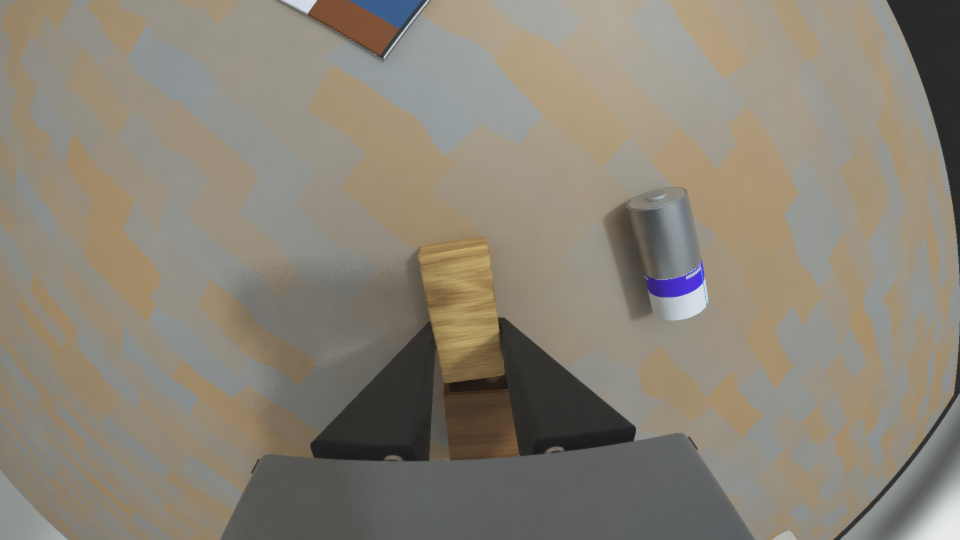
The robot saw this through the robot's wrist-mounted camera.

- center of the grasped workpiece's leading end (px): (473, 370)
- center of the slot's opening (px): (480, 379)
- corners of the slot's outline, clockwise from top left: (449, 370), (510, 367), (514, 388), (448, 392)
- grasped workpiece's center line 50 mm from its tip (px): (455, 260)
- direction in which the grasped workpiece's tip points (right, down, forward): [0.13, 0.94, 0.32]
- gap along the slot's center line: 4 mm
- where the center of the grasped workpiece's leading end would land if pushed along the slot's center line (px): (474, 378)
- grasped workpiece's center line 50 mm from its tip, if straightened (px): (468, 258)
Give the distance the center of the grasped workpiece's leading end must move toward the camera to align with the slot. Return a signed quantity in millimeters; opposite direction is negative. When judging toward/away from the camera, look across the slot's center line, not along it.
+1
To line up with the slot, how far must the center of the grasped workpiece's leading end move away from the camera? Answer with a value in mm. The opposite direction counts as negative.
-1
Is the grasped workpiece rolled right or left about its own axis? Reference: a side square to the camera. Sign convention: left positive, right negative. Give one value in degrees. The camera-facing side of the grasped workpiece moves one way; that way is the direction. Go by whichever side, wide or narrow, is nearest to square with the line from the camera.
+3
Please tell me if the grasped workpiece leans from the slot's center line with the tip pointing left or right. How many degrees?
right, 6°
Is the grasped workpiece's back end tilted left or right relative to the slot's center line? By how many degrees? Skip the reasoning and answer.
left, 6°
